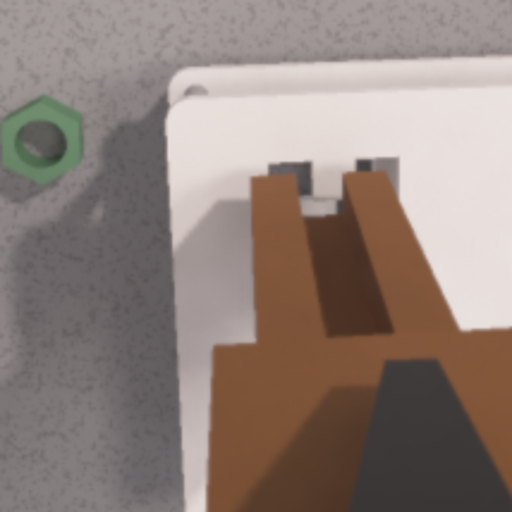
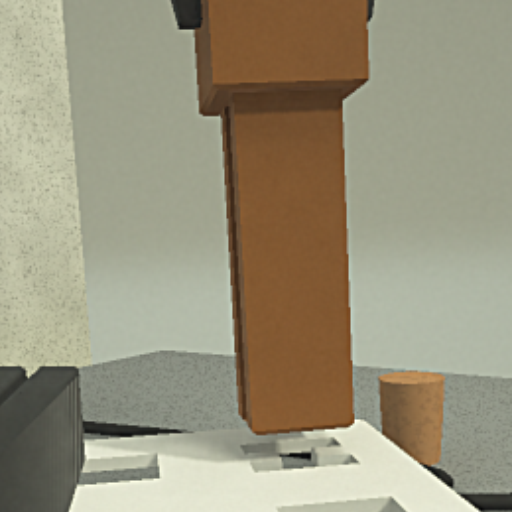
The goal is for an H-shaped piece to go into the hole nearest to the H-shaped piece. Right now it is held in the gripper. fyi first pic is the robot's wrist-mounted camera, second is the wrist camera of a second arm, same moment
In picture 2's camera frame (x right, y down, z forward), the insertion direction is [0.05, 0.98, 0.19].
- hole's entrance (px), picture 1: (335, 222)
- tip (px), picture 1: (318, 234)
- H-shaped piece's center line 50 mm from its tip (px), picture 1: (346, 361)
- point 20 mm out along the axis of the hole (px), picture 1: (350, 261)
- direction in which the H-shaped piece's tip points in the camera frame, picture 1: [-0.14, -0.23, 0.96]
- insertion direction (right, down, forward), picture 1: [-0.18, -0.23, 0.96]
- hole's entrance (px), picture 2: (296, 453)
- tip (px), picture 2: (293, 422)
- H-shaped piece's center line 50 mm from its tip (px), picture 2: (283, 216)
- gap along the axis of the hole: 0.0068 m
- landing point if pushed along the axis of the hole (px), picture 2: (294, 449)
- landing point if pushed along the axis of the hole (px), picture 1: (314, 222)
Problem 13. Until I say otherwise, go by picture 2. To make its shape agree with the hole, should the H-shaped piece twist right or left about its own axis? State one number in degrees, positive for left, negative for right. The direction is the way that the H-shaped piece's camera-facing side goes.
0
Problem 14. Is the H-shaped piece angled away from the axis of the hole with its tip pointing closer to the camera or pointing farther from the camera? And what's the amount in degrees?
closer, 2°
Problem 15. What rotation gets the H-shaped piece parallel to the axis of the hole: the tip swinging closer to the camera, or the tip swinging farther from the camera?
farther
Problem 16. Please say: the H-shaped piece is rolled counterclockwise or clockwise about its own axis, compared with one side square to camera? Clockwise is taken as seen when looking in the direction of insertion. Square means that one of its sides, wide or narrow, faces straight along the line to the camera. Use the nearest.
counterclockwise
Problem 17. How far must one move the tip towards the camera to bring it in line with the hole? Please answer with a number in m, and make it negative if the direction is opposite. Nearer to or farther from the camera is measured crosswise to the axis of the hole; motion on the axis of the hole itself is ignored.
0.0039
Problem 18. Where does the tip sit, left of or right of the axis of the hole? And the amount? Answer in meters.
left, 0.0005 m
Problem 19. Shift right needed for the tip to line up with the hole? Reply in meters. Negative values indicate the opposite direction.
0.0005
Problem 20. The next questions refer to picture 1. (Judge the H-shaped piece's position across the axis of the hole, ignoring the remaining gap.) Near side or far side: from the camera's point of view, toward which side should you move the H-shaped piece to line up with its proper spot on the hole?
Far side
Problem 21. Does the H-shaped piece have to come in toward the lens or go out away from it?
out
